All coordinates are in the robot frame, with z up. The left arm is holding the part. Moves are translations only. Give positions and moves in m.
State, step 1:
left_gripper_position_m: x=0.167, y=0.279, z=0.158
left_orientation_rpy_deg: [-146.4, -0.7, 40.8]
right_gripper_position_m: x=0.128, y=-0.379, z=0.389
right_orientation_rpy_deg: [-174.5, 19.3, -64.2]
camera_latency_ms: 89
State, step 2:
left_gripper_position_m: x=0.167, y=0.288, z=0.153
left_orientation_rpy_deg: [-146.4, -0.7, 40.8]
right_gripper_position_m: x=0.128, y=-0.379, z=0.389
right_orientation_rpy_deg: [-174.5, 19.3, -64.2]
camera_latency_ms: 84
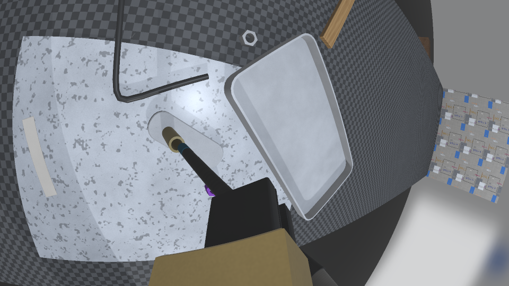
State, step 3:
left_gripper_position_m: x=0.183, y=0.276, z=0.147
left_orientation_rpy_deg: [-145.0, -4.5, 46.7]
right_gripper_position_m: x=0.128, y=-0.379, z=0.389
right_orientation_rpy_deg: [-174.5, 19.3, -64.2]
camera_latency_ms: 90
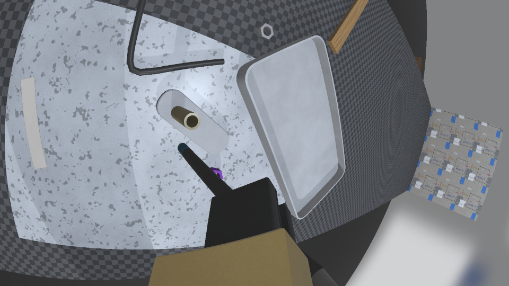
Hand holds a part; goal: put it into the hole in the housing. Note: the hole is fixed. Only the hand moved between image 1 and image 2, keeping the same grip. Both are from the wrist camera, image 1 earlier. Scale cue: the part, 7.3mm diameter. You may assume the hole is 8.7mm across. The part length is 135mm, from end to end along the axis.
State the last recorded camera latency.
90 ms
